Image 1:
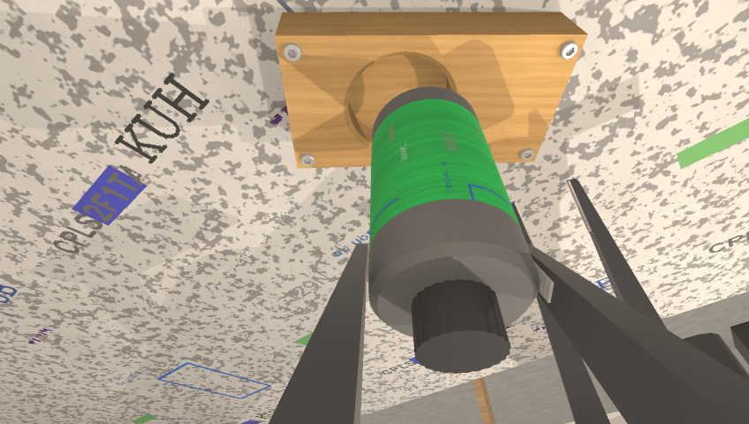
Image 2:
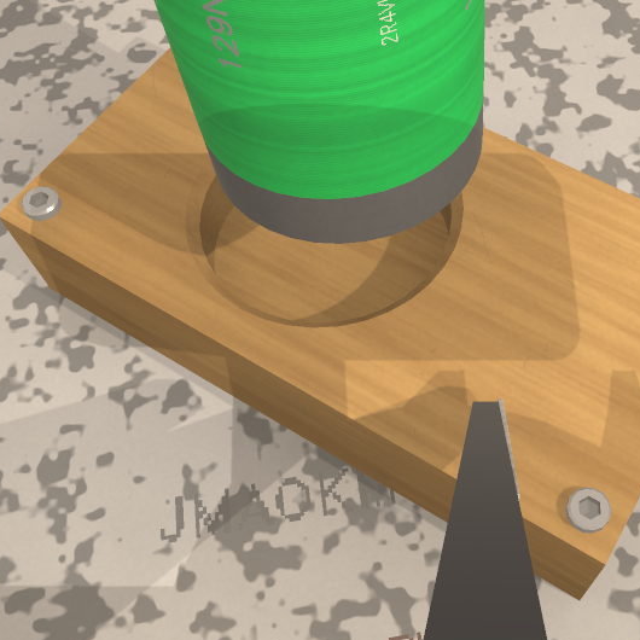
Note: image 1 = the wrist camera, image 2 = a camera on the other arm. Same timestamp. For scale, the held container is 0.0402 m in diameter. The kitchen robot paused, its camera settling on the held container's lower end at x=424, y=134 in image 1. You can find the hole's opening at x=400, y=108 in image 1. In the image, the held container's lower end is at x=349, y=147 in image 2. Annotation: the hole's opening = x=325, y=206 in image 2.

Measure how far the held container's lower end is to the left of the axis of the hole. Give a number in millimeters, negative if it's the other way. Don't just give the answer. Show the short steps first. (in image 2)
Leading end at x=349, y=147, hole at x=325, y=206
Gap along the axis ≈ 19.3 mm
Pushed straight in, it lands at x=358, y=222
Its miss has a component of 30.9 px to the right
Scale that way ≈ 5.85 px/mm
Offset = 30.9 / 5.85 = 5.3 mm
Answer: -5.3
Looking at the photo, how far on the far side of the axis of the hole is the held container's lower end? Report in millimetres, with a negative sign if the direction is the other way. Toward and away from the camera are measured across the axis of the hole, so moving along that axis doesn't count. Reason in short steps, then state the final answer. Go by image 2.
Image 2: leading end at x=349, y=147, hole at x=325, y=206
Image 1: leading end at x=424, y=134, hole at x=400, y=108
Let g be the gap along the axis, d the offset away from image 2's camera, and s the offset to the right in image 2
s ≈ 5.3 mm
In image 2 it looks 8.1 mm out along the axis: 0.6 g + 0.8 d - 0.02 s = 8.1
In image 1 it looks 11.4 mm out along the axis: 0.52 g - 0.77 d - 0.37 s = 11.4
Solving: g = 19.4 mm, d = -4.3 mm
Answer: -4.3
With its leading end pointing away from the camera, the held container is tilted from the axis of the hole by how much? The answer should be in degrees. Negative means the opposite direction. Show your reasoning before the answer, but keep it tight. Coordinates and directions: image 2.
If it were straight, the held container would be seen about 41° from end-on
It's seen about 45° from end-on
Its rear end leans 45 - 41 = 4° further from the camera, so its leading end points nearer to the camera
Answer: -4
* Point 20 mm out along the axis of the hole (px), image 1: x=406, y=136
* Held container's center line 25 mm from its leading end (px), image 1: x=431, y=174
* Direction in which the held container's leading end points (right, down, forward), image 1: [0.01, -0.69, 0.72]
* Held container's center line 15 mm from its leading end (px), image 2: x=336, y=69
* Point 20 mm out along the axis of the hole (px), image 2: x=311, y=127
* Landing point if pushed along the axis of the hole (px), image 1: x=416, y=108
